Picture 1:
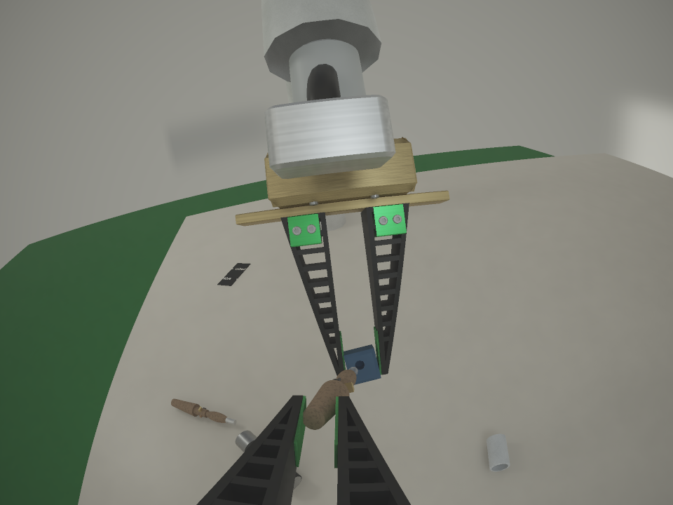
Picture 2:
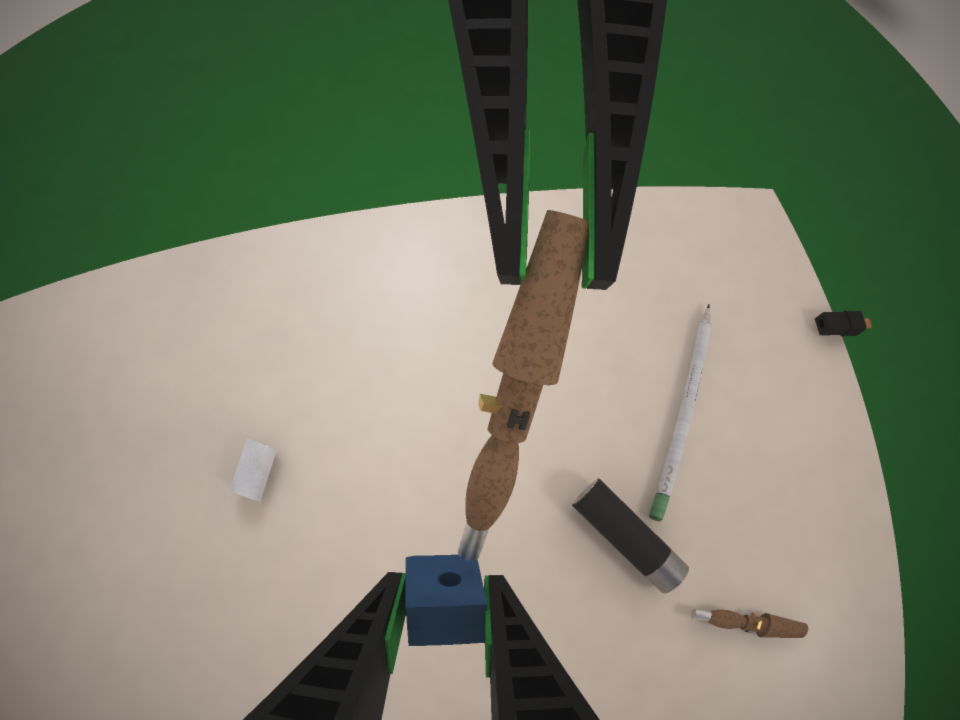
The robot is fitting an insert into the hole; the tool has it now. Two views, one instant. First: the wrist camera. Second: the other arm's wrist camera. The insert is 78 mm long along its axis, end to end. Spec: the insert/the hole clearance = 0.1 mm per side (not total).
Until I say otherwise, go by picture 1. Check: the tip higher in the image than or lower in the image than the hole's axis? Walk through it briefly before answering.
Tip at [353, 371], hole at [359, 365]
Gap along the axis ≈ 6.9 mm
Pushed straight in, it lands at [352, 368]
Its miss has a component of 3.0 px down in the image
Scale that way ≈ 1.6 px/mm
Offset = 3.0 / 1.6 = 1.9 mm
Final answer: lower
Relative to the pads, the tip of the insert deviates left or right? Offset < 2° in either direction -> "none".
right
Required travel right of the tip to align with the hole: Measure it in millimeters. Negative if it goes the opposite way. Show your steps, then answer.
Tip at [353, 371], hole at [359, 365]
Gap along the axis ≈ 6.9 mm
Pushed straight in, it lands at [352, 368]
Its miss has a component of 6.9 px left
Scale that way ≈ 1.68 px/mm
Offset = 6.9 / 1.68 = 4.1 mm
Final answer: 4.1
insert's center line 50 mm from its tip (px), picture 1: [332, 396]
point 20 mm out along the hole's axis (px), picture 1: [362, 373]
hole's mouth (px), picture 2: [449, 578]
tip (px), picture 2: [468, 553]
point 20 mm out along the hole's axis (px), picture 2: [450, 510]
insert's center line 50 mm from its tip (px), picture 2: [530, 355]
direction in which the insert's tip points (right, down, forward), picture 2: [-0.24, 0.94, 0.25]
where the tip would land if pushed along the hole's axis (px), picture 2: [467, 575]
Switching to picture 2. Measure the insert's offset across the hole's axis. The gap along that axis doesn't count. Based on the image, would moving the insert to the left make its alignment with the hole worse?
No
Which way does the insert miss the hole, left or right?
right
